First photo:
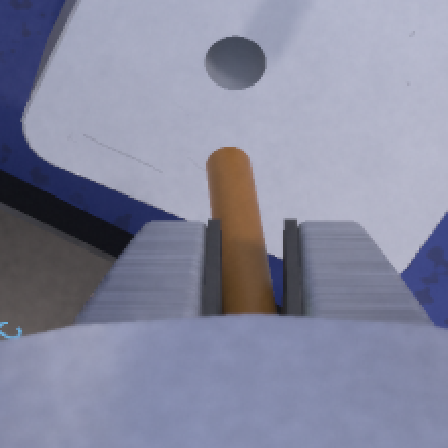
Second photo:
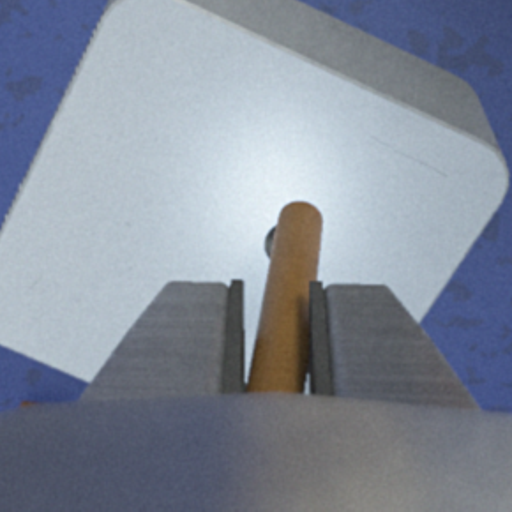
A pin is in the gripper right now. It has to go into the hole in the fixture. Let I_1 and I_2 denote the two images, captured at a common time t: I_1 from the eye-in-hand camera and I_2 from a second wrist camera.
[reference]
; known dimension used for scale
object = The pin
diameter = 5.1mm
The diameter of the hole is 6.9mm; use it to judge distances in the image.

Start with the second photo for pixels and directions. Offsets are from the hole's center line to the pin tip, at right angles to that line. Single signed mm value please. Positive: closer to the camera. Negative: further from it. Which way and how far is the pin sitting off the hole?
8
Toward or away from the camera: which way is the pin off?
Toward the camera
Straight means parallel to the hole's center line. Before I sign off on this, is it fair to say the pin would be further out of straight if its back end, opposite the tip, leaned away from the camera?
No
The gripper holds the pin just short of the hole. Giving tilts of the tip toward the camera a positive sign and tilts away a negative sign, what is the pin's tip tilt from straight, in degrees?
-2°
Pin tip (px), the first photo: (228, 165)
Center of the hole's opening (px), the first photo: (235, 63)
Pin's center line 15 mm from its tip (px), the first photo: (240, 252)
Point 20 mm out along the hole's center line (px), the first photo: (232, 160)
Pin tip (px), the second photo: (300, 220)
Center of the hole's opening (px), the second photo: (292, 245)
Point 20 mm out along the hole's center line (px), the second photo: (295, 357)
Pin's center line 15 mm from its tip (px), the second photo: (288, 301)
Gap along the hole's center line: 8 mm
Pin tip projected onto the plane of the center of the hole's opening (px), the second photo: (298, 183)
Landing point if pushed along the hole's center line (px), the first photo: (229, 127)
